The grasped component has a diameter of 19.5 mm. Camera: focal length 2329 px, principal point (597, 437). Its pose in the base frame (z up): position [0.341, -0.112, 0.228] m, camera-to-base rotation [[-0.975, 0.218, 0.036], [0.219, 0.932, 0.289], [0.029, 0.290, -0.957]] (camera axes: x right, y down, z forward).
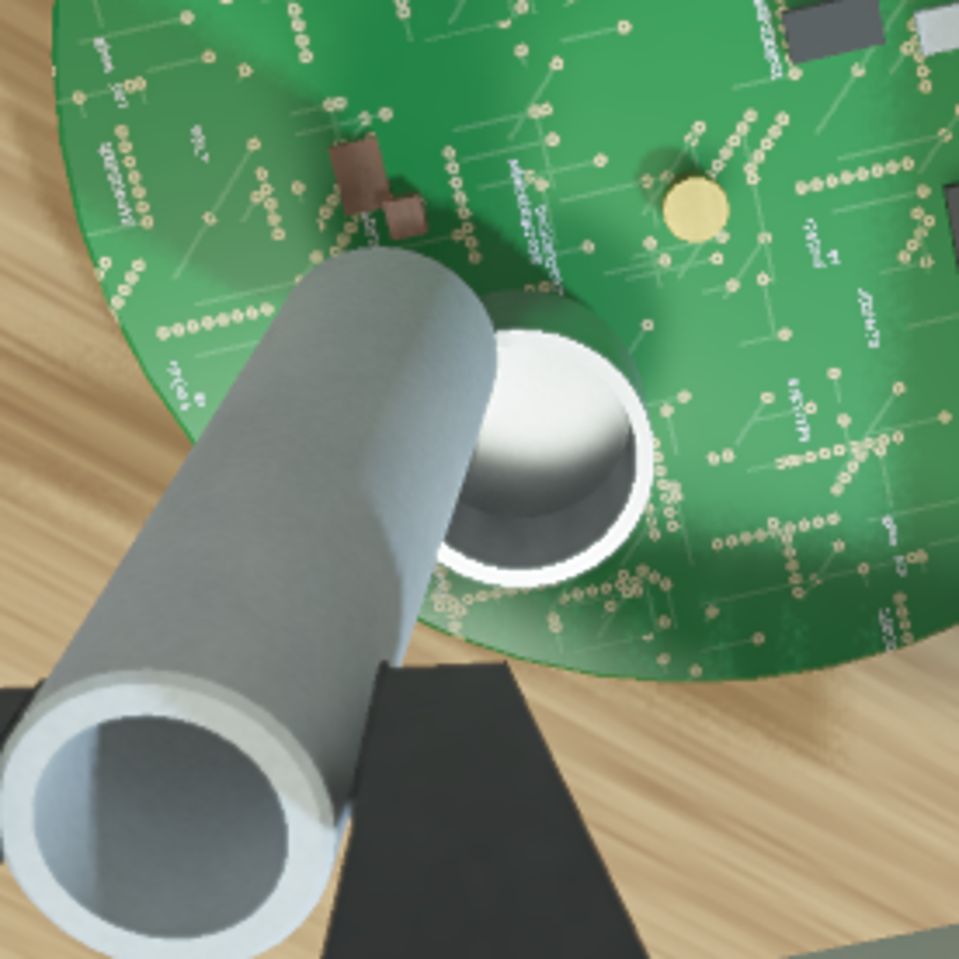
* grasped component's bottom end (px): (385, 355)
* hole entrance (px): (520, 460)
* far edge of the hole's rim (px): (507, 570)
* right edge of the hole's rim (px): (637, 472)
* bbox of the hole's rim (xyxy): [402, 346, 637, 570]
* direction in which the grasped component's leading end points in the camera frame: [0.08, -0.38, 0.92]
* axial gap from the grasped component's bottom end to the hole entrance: 4 mm
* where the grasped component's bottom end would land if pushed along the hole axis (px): (388, 344)
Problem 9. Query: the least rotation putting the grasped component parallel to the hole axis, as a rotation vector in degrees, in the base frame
[4, -7, 0]
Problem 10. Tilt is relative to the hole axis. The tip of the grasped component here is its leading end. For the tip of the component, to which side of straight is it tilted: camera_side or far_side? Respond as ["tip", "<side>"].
["tip", "camera_side"]
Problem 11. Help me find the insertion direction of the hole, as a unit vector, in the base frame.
[0.00, 0.00, -1.00]
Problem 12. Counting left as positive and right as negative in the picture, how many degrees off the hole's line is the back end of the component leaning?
6°
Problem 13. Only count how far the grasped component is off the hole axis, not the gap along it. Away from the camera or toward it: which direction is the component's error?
Toward the camera.
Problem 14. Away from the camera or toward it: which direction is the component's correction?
Away from the camera.
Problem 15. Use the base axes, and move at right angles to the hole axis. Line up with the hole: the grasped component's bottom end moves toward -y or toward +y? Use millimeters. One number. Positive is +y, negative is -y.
13
